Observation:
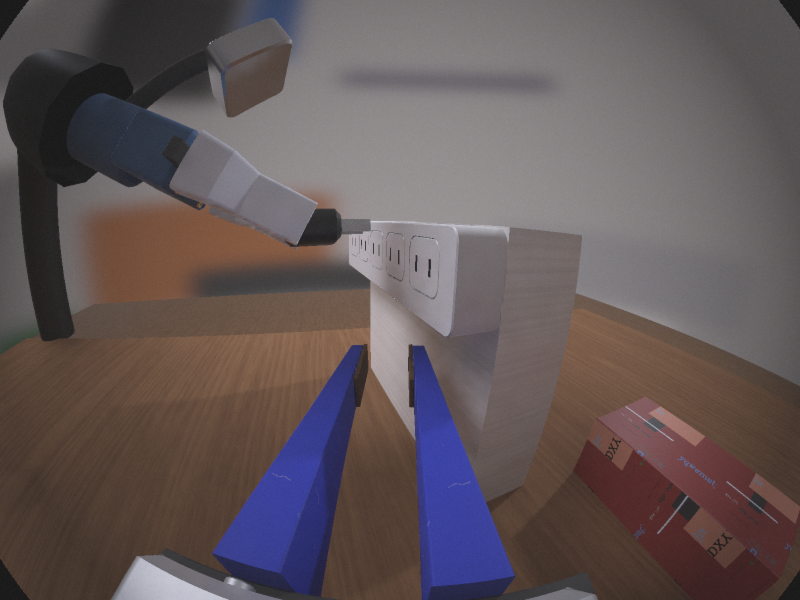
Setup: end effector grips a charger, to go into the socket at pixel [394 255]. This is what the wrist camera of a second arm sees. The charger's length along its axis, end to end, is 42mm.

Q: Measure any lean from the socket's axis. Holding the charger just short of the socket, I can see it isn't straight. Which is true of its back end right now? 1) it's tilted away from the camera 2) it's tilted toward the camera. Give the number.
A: 2
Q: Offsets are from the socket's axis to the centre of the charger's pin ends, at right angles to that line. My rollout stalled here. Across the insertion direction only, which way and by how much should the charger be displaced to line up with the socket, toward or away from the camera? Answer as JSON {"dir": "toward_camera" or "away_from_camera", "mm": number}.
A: {"dir": "toward_camera", "mm": 14.5}
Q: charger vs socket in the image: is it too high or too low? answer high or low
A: high
